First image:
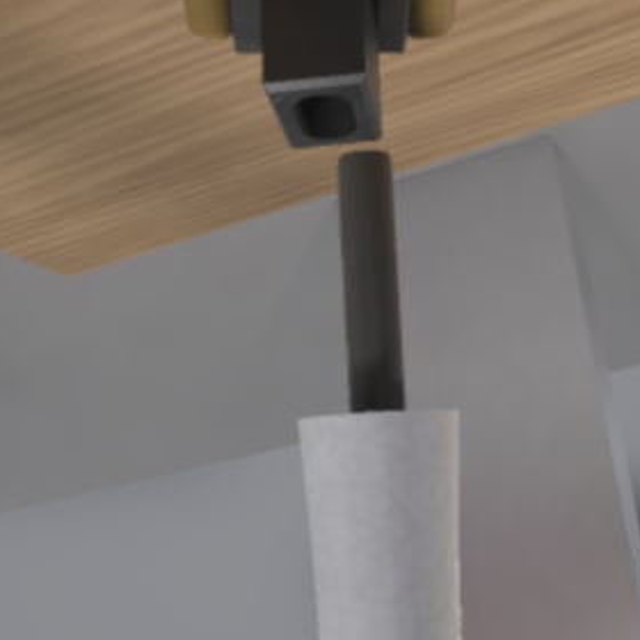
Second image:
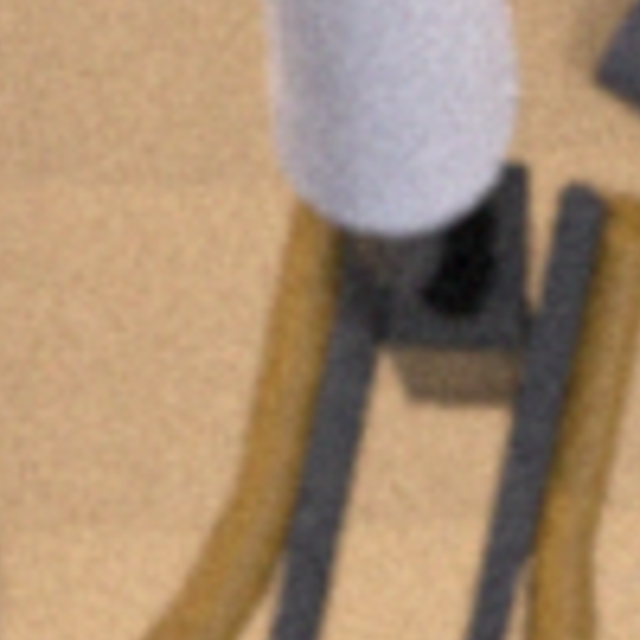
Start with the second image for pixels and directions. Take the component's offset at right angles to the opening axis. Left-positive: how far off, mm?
2.2 mm
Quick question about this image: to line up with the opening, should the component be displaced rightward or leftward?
It should be displaced rightward.
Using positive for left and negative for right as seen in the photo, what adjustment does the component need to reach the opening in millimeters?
-2.2 mm
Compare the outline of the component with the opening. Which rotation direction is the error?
Clockwise
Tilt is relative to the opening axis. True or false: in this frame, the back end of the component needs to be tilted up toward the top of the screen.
False
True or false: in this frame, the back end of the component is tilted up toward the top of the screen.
True
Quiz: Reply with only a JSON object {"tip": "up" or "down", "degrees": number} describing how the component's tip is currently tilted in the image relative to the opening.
{"tip": "down", "degrees": 10}
